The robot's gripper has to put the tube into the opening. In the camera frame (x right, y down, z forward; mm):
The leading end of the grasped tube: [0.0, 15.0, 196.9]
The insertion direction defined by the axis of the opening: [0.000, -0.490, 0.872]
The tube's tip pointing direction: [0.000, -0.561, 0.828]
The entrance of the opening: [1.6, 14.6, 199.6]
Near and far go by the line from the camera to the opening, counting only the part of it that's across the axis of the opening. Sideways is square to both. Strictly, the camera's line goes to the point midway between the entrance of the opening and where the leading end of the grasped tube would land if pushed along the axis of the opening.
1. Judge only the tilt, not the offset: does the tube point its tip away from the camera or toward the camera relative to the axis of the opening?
toward
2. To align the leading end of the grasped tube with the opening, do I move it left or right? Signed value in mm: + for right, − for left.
2
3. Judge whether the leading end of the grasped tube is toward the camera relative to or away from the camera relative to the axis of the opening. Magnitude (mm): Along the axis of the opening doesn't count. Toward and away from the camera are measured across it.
toward, 1 mm
